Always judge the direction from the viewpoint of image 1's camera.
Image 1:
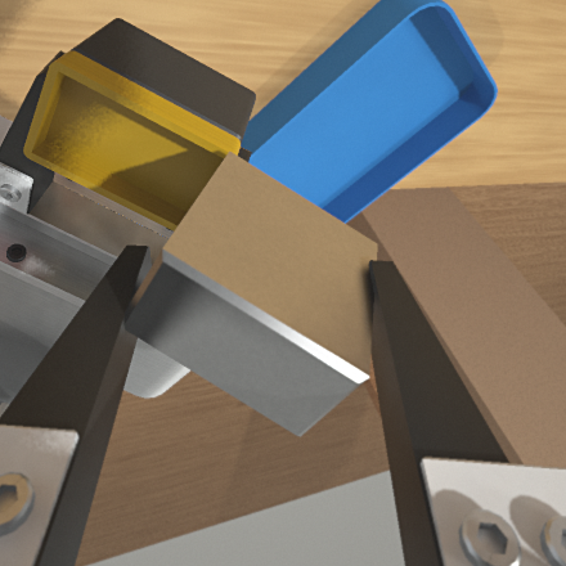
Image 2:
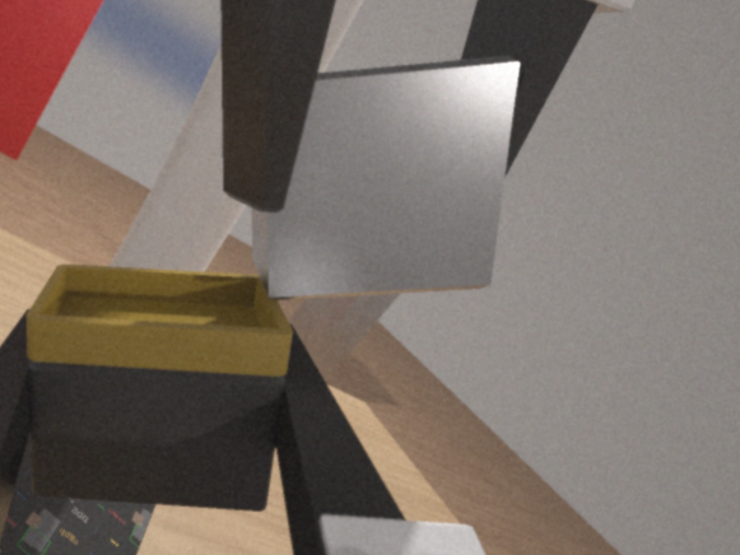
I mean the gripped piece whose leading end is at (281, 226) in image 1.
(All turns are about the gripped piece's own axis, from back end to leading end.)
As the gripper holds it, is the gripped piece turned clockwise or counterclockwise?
Clockwise
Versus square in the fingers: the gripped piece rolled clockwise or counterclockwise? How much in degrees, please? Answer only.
27° clockwise
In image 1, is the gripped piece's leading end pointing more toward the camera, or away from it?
Away
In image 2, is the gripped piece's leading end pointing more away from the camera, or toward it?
Away
